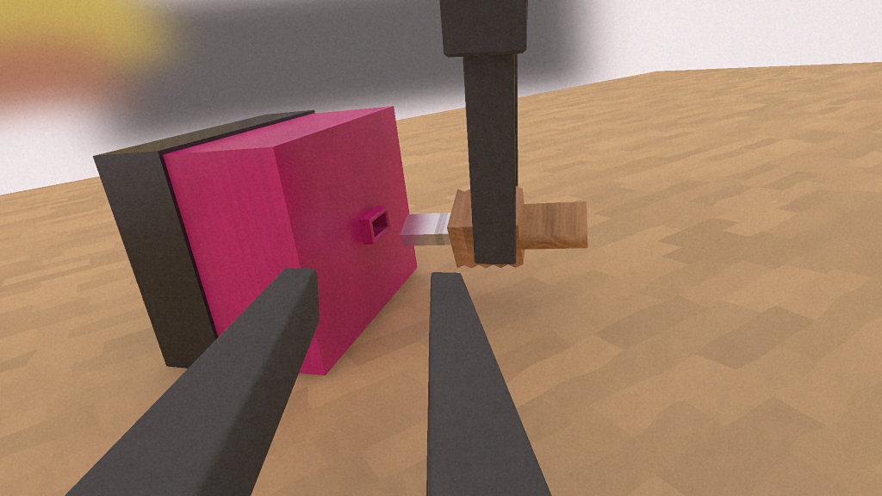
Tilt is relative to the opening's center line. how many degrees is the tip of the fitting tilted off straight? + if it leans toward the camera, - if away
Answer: +3°

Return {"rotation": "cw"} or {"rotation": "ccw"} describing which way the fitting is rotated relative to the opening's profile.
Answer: {"rotation": "ccw"}

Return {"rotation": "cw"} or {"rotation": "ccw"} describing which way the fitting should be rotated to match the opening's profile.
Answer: {"rotation": "cw"}

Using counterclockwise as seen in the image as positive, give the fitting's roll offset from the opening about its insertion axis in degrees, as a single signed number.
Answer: 21

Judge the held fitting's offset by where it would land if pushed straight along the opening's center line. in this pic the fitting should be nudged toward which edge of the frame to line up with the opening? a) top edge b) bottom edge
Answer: a

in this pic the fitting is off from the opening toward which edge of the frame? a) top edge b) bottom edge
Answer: b

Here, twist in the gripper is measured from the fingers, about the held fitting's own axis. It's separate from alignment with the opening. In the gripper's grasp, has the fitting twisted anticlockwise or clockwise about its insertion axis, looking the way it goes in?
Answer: Anticlockwise
